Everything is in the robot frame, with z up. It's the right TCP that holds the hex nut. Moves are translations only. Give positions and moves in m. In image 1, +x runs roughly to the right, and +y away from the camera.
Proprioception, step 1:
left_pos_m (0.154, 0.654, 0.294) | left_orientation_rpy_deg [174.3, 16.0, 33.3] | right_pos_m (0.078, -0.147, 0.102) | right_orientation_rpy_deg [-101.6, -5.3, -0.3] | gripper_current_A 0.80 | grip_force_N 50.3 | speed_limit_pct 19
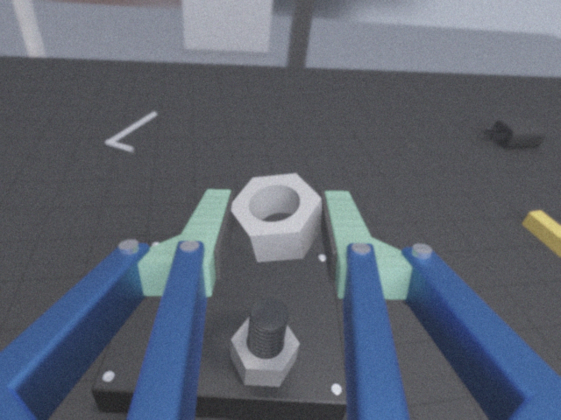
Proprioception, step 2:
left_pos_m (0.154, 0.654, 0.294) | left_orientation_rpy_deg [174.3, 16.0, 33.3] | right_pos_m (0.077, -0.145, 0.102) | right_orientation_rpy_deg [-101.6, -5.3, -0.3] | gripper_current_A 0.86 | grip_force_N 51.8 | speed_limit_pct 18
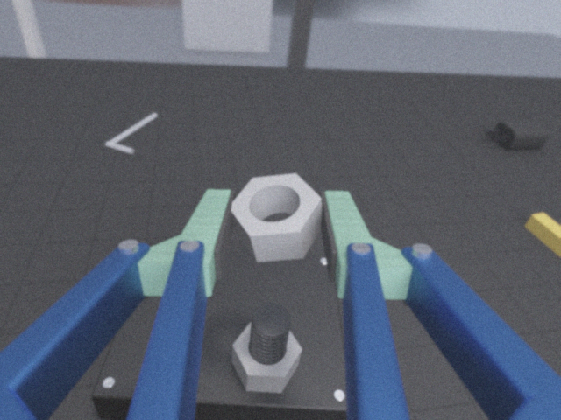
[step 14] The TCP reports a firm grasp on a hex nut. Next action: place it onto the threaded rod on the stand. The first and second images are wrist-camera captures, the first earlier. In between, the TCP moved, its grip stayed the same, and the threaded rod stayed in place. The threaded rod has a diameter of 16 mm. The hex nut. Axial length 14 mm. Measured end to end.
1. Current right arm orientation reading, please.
[-101.6, -5.3, -0.3]
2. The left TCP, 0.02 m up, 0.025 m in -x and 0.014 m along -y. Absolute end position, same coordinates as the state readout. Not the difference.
(0.129, 0.640, 0.314)
